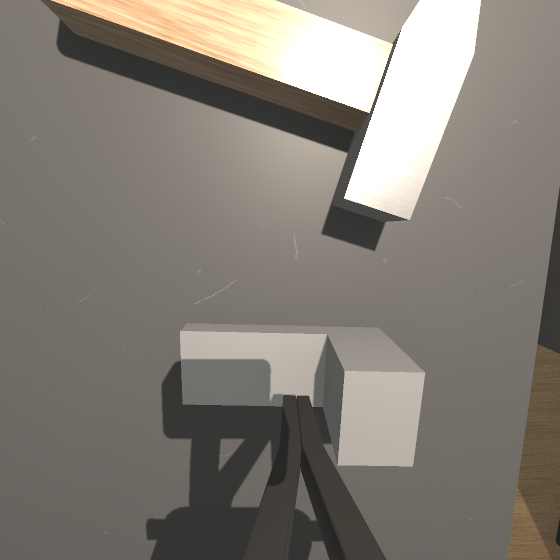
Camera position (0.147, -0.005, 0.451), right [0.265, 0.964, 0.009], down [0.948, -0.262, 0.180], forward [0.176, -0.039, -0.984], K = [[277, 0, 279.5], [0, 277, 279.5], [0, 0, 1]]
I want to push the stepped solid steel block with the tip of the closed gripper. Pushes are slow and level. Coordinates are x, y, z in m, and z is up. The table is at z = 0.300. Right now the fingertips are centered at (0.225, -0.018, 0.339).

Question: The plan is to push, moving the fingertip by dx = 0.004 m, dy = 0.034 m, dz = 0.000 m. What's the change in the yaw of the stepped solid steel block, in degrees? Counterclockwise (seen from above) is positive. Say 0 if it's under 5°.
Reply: 0
